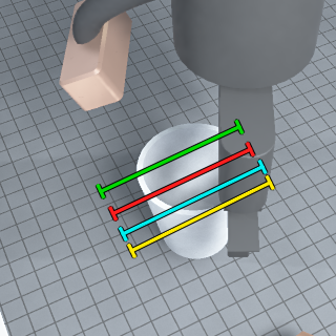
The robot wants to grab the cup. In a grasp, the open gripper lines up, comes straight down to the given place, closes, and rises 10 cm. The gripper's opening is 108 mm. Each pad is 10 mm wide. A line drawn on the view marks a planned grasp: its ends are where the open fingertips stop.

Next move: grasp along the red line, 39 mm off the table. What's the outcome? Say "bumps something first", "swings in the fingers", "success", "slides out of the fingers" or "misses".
success
